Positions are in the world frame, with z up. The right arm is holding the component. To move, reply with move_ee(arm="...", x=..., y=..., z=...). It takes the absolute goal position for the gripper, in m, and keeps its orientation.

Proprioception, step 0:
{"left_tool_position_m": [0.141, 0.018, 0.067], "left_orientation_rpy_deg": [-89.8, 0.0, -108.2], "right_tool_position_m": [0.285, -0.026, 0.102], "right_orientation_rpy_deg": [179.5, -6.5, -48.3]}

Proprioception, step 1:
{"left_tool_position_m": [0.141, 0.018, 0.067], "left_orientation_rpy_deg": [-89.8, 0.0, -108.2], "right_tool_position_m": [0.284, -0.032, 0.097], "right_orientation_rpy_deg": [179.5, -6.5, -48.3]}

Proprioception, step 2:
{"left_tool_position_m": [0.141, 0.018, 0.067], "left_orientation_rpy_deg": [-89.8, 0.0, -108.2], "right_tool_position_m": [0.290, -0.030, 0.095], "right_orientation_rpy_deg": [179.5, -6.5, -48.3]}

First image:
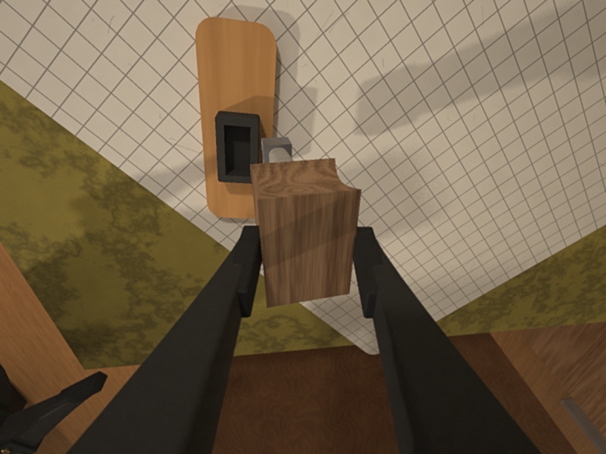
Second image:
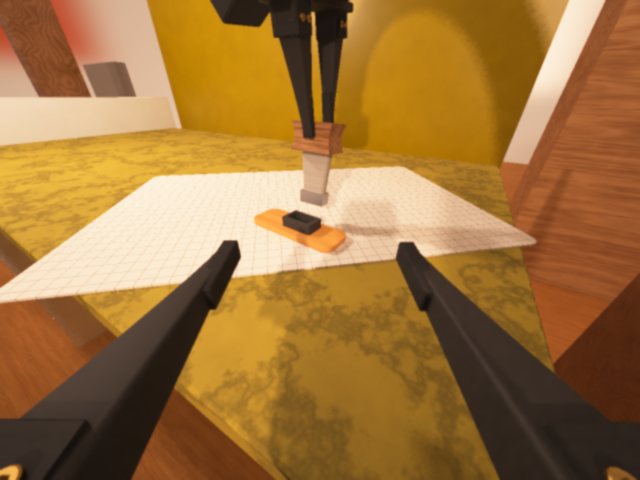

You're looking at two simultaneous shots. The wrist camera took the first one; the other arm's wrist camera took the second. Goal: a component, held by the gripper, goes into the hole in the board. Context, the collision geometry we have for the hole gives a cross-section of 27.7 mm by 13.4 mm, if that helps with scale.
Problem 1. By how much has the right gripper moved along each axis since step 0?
[0.005, -0.004, -0.007]
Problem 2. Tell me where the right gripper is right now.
[0.290, -0.030, 0.095]
